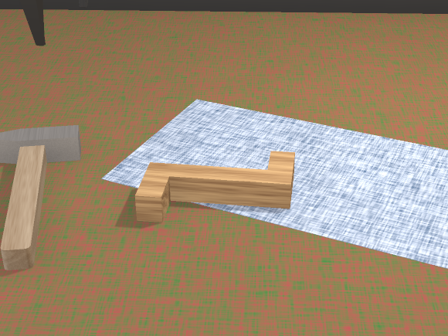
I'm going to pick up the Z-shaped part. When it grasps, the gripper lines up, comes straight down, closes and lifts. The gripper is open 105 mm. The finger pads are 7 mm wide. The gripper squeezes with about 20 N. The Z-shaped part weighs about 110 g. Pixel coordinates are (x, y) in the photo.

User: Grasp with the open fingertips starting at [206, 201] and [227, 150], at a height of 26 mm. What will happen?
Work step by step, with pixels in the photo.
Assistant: Way in: clear.
The fingers overlap it by 4 mm from their tips.
Width at the pads: 25 mm
Once gripped, the pads press on it head-on.
Weight: about 110 g
Center of mass: [218, 185], 2 mm horizontally from the middle of where it's gripped
The pads can hold that.
Answer: It's held firmly, and lifts cleanly.
